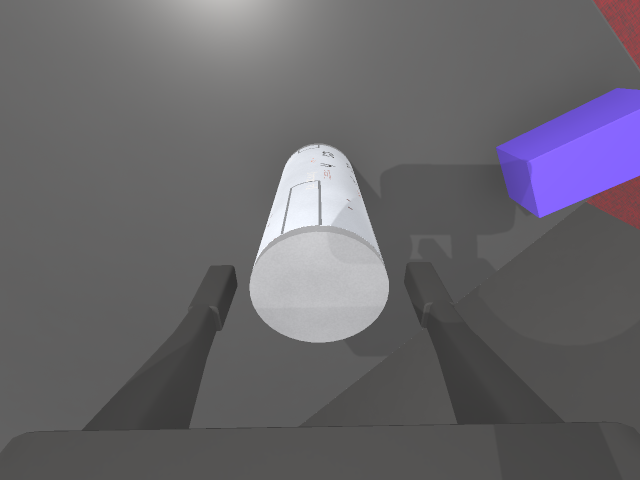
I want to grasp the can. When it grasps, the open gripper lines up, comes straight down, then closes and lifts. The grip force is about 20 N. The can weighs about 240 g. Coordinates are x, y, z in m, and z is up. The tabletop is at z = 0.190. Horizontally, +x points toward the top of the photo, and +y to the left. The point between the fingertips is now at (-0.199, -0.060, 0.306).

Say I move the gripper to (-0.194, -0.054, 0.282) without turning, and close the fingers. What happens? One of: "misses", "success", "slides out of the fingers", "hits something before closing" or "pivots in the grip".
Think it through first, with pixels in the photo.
Open fingertips: (233, 239) and (383, 237)
Their height above the table: 0.092 m
Way in: clear.
The fingers overlap it by 0.042 m from their tips.
Width at the pads: 0.053 m
Once gripped, the pads press on it head-on.
Weight: about 240 g
Center of mass: (318, 217), 0.002 m horizontally from the middle of where it's gripped
The pads can hold that.
Answer: success

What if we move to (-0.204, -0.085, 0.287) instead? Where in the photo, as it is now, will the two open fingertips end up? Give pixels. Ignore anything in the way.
(296, 262) and (444, 260)

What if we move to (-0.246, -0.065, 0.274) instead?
(267, 309) and (390, 307)
